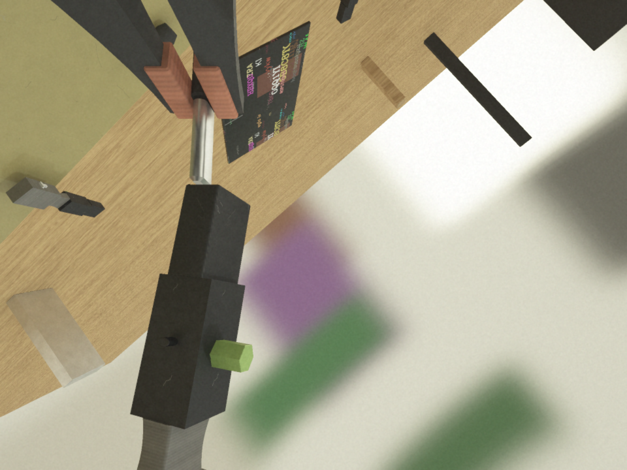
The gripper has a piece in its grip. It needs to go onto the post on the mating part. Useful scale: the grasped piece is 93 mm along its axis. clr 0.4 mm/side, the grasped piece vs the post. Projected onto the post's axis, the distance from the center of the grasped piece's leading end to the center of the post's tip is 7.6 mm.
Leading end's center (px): (220, 195)
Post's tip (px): (200, 185)
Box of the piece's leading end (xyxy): [184, 183, 251, 205]
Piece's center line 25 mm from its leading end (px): (201, 299)
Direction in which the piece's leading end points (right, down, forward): [0.12, -0.97, 0.20]
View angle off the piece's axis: 74.3°
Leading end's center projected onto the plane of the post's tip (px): (221, 165)
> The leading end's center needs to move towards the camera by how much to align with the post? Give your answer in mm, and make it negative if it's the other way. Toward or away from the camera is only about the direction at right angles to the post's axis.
-18.7
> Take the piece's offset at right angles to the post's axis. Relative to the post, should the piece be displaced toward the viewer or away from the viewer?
Away from the viewer
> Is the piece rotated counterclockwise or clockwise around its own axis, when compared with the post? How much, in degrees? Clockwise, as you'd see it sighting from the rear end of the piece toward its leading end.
17.7° counterclockwise
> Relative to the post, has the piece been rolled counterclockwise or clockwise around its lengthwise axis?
Counterclockwise
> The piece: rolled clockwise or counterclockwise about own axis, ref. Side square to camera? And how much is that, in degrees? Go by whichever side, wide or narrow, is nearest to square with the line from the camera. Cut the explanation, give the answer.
35.5° counterclockwise
